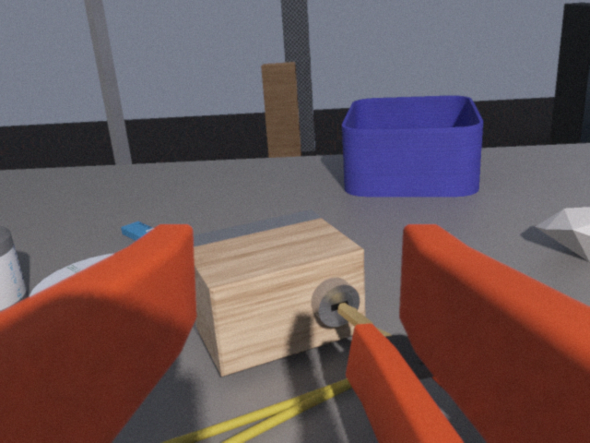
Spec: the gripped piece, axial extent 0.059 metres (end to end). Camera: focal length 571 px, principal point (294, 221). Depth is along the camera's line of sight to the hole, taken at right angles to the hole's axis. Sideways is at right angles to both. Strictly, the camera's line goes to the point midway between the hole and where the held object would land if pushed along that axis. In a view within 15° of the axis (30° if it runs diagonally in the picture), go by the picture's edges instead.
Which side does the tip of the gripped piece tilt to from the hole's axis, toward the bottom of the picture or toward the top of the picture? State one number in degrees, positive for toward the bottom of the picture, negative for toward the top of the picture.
4
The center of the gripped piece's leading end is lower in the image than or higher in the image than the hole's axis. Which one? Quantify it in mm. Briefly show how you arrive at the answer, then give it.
Tip at (342, 305), hole at (339, 306)
Gap along the axis ≈ 1.3 mm
Pushed straight in, it lands at (340, 304)
Its miss has a component of 1.7 px toward the top of the picture
Scale that way ≈ 2.18 px/mm
Offset = 1.7 / 2.18 = 0.8 mm
Answer: 0.8 mm higher
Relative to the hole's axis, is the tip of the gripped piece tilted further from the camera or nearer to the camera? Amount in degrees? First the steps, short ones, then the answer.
Tip at (342, 305)
50 mm back along its center line: (411, 362)
If it were straight, that would be at (402, 365)
The difference has a component of 4.7 px further from the camera
At about 1.83 px/mm, that's 4.7 / 1.83 = 2.6 mm
Its back end leans asin(2.6 / 50) = 3° that way, so its tip points nearer to the camera
Answer: 3 deg nearer
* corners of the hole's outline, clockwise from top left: (330, 305), (348, 300), (348, 306), (331, 311)
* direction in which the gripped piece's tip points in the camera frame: [-0.47, -0.31, 0.83]
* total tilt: 5 deg
